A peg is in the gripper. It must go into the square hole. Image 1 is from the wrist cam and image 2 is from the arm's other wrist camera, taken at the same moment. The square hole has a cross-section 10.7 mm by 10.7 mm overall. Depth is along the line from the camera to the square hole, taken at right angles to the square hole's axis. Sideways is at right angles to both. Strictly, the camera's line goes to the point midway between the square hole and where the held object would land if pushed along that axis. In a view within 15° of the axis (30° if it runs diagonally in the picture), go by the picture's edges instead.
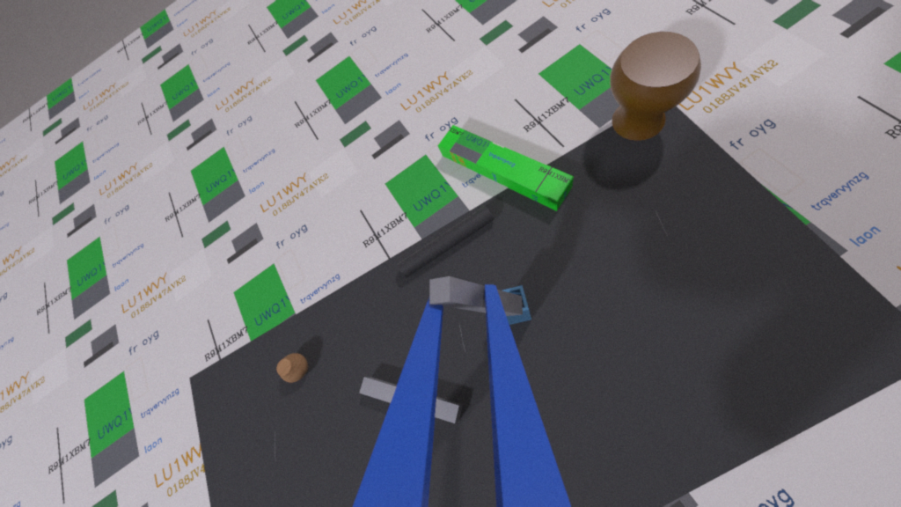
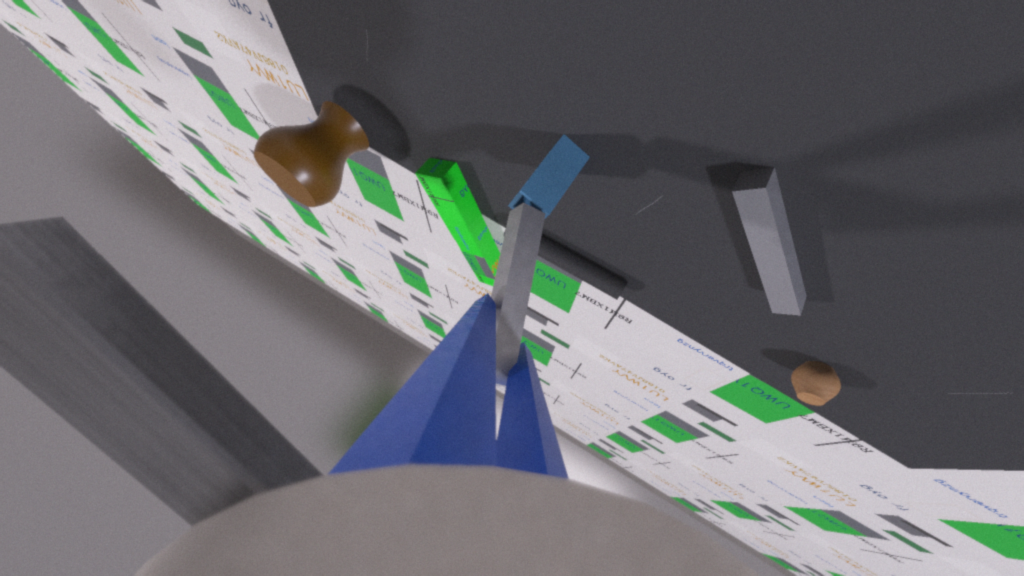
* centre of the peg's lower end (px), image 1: (513, 306)
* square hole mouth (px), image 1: (512, 300)
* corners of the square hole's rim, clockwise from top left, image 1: (501, 293), (519, 289), (524, 307), (505, 311)
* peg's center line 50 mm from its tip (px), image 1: (463, 295)
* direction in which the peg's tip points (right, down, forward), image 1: [0.58, 0.20, 0.79]
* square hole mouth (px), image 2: (528, 209)
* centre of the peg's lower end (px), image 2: (527, 212)
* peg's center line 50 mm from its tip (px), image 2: (501, 336)
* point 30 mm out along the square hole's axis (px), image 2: (487, 264)
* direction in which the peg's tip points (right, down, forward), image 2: [0.19, -0.94, 0.29]
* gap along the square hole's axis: 3.9 mm
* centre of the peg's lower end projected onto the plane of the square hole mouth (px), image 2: (532, 205)
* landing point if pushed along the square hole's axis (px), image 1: (514, 307)
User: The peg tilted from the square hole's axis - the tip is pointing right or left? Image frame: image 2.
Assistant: left
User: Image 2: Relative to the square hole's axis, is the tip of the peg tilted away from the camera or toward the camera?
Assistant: toward
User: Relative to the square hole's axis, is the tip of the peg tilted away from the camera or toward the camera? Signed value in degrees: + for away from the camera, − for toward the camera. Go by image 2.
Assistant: -2
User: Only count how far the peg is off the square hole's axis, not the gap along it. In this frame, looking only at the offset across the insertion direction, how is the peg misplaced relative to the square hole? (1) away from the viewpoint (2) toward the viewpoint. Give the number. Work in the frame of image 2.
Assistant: 2
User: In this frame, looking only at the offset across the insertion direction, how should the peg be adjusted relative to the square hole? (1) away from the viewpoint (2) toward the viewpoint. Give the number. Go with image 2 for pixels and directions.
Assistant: 1
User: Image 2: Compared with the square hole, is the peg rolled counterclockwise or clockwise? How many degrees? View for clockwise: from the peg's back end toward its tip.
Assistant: clockwise, 12 deg
